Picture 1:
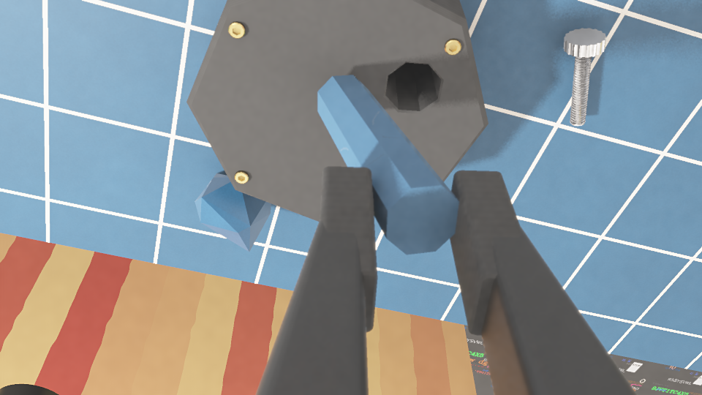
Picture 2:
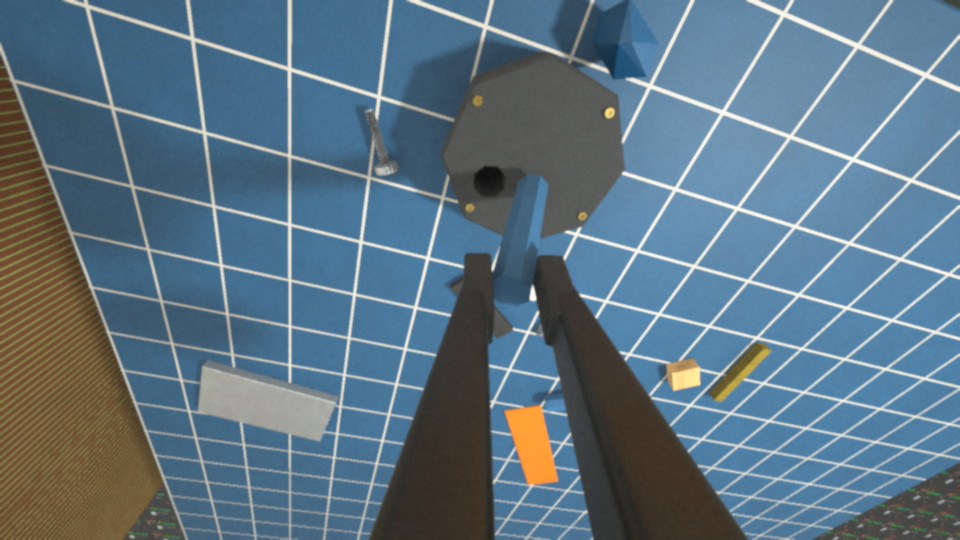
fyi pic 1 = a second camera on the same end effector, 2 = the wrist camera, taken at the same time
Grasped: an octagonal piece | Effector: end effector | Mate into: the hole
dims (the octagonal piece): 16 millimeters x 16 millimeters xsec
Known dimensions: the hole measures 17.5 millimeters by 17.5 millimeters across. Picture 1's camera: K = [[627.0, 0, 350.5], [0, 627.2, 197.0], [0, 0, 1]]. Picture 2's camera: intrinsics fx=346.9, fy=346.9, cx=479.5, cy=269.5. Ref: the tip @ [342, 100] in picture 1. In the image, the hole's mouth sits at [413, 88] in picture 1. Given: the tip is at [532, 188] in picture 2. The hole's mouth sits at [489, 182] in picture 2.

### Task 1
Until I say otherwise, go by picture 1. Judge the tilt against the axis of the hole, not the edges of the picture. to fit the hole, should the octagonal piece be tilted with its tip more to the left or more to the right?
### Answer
right

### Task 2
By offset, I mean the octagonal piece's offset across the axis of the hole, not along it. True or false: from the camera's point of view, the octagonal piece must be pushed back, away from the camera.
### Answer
True

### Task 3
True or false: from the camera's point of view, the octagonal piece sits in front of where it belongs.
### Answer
True

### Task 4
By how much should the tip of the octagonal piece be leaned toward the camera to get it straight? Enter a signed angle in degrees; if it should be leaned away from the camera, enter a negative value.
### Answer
10°

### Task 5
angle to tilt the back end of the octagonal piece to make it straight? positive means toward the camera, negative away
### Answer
-10°

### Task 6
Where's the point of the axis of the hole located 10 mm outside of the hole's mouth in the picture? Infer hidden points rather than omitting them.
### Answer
[415, 104]

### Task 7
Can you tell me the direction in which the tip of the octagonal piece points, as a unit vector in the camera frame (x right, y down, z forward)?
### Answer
[-0.23, -0.46, 0.86]

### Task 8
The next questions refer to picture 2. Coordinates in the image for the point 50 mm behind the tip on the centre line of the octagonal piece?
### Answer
[519, 245]

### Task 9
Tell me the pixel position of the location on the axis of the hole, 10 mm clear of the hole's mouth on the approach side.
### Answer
[490, 188]

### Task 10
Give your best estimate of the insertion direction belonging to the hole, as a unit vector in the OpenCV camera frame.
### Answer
[-0.01, -0.54, 0.84]

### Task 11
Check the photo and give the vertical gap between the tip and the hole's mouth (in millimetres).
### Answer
8.6 mm

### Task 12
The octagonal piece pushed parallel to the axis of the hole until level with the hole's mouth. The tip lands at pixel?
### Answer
[530, 183]

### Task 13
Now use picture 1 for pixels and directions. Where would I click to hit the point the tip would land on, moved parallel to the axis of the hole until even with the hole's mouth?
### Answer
[342, 86]

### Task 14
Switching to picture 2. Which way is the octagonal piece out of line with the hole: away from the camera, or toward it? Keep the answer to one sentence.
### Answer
It is out of line away from the camera.

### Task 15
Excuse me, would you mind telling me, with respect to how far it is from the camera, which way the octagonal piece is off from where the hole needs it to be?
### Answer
Too far from the camera
